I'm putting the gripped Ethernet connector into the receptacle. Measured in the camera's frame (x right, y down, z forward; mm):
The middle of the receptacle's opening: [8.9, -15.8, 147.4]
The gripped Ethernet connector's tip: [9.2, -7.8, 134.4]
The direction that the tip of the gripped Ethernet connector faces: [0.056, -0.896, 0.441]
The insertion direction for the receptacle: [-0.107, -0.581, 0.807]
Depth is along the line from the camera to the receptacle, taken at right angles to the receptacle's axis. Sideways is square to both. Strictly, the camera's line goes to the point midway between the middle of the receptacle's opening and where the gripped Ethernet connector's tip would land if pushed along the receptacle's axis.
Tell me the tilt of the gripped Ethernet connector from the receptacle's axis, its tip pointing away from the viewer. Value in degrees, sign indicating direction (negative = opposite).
-25
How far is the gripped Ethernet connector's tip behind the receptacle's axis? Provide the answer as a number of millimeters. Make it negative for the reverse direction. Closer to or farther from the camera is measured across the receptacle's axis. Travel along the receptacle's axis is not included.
-1.4
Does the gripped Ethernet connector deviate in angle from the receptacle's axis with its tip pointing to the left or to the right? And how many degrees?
16 deg right
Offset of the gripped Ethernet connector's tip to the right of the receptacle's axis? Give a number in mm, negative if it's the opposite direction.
-1.0
